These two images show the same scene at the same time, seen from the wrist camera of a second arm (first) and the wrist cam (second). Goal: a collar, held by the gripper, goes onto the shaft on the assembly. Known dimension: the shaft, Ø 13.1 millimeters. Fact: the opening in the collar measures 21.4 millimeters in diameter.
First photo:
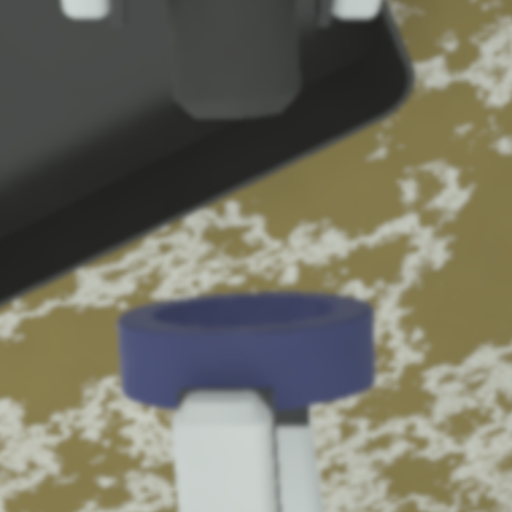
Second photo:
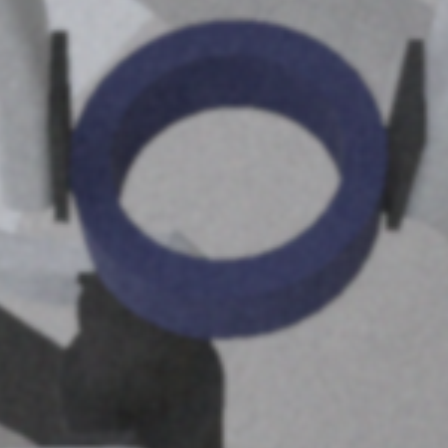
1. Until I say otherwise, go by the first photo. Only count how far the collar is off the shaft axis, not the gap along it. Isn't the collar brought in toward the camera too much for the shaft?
No
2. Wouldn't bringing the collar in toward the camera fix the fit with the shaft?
Yes
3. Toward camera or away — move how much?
10.6 mm toward the camera.
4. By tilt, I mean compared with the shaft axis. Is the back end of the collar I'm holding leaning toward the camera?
Yes.
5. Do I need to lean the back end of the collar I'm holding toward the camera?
No.
